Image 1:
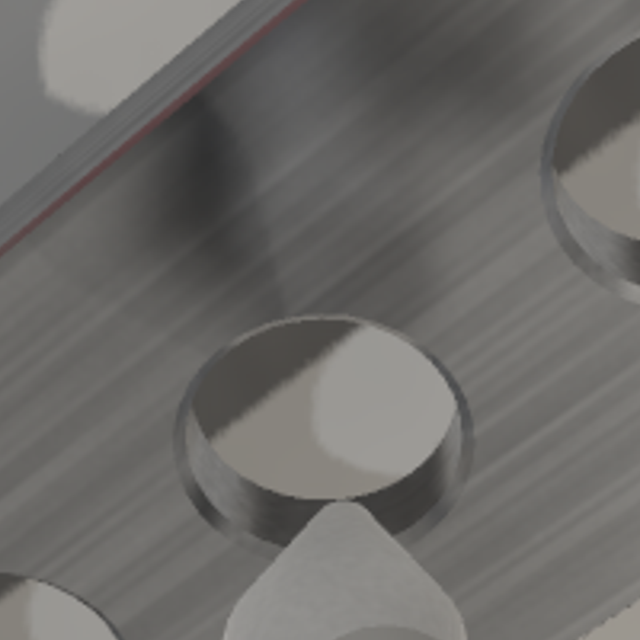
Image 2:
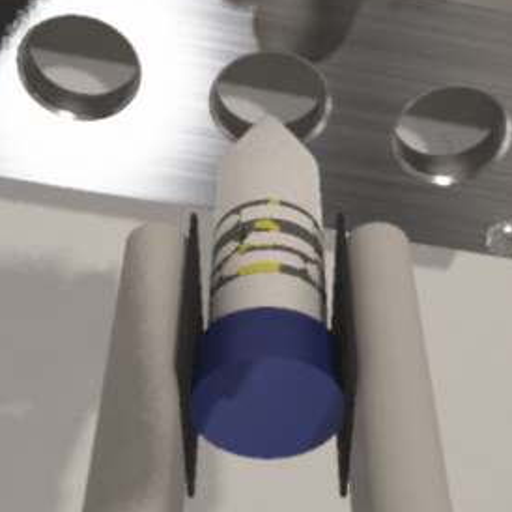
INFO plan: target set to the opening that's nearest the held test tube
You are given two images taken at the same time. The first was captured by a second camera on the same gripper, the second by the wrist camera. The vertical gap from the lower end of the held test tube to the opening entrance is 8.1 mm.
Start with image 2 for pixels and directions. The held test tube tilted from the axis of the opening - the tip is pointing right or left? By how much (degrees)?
0 degrees
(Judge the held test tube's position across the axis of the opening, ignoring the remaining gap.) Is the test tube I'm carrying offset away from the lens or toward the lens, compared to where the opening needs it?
It's offset toward the lens.
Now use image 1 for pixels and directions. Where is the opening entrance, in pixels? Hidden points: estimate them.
[323, 446]
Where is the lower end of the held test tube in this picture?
[343, 524]
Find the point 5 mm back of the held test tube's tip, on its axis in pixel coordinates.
[344, 570]
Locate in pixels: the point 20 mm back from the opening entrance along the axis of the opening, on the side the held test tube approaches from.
[323, 629]
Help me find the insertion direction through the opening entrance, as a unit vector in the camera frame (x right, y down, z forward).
[0.00, -0.64, 0.77]
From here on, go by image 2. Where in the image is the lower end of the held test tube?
[268, 125]
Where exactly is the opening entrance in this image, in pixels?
[270, 103]
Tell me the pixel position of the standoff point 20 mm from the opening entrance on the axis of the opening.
[270, 179]
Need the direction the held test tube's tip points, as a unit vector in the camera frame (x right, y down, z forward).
[0.00, -0.63, 0.78]
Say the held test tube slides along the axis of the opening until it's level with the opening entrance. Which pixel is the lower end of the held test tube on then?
[268, 96]
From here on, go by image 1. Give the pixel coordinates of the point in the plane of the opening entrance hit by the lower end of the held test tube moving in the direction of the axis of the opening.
[342, 454]
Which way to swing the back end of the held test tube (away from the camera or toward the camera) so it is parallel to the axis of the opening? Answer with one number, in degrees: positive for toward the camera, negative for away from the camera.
0
